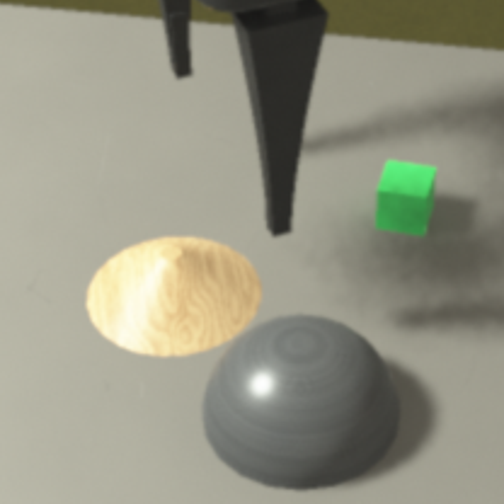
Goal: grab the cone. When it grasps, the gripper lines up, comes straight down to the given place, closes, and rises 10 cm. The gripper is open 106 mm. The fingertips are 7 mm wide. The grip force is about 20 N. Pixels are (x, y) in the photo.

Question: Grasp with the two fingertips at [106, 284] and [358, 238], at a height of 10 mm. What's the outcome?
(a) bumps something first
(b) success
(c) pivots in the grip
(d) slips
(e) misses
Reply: d
